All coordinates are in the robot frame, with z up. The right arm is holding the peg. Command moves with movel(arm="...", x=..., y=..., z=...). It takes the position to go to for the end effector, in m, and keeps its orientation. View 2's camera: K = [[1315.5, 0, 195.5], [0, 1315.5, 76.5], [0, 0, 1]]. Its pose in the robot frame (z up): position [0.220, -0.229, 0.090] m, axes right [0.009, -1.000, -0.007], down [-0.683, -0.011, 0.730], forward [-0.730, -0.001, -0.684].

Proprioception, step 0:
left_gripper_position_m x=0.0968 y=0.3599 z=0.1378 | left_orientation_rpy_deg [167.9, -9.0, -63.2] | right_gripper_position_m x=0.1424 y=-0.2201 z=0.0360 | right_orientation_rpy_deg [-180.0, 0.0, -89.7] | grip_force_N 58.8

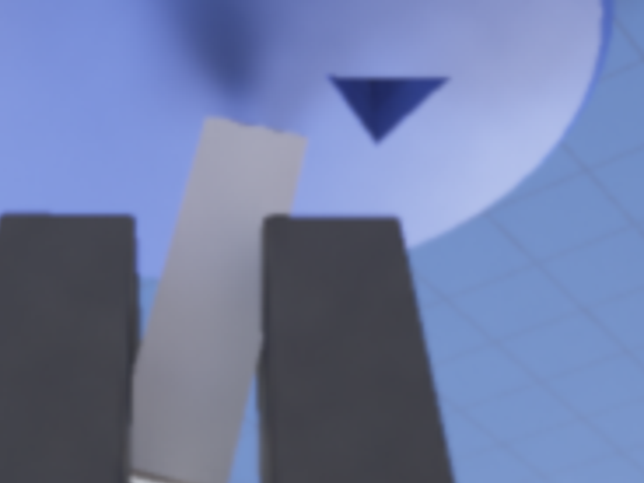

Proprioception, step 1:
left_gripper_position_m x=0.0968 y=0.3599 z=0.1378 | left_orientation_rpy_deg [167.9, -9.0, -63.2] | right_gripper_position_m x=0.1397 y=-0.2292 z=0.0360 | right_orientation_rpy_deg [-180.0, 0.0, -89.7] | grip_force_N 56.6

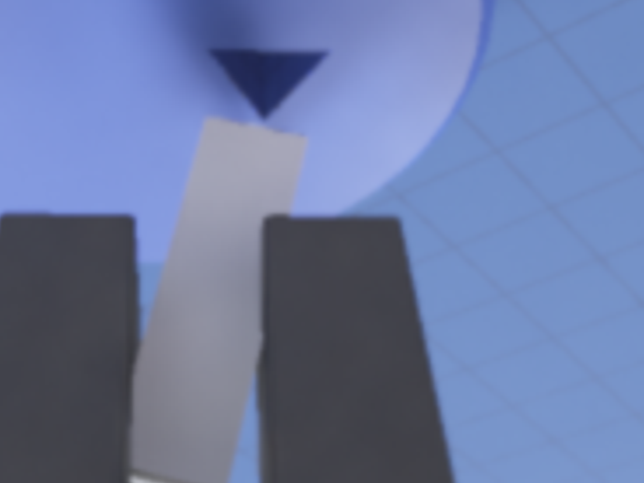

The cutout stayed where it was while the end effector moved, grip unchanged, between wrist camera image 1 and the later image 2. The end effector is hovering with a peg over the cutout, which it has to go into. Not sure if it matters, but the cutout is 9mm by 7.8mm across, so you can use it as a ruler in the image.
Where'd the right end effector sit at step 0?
x=0.1424 y=-0.2201 z=0.0360
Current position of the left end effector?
x=0.0968 y=0.3599 z=0.1378
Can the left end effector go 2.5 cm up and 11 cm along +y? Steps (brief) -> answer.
Now at x=0.0968 y=0.3599 z=0.1378
Move by x=0.0000 y=0.1100 z=0.0250
x: 0.0968 + 0.0000 = 0.0968
y: 0.3599 + 0.1100 = 0.4699
z: 0.1378 + 0.0250 = 0.1628
Final answer: movel(arm="left", x=0.0968, y=0.4699, z=0.1628)
